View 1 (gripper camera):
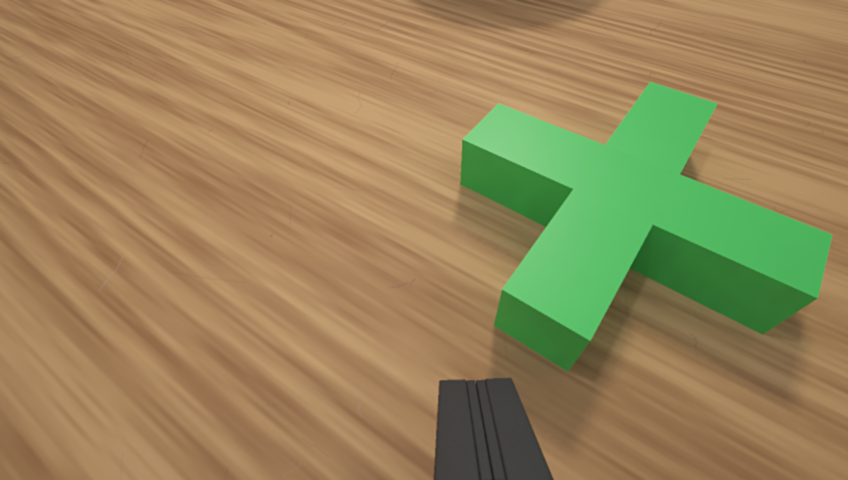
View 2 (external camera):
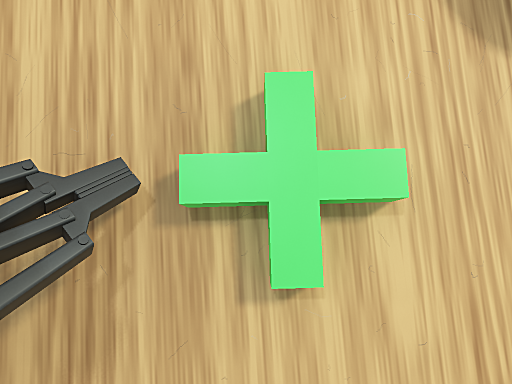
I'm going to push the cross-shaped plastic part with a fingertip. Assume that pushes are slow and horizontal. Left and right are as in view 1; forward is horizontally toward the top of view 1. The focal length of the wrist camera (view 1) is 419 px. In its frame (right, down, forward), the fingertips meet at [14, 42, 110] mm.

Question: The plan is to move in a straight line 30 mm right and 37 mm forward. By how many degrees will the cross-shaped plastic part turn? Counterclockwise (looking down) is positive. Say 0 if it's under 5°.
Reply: 0
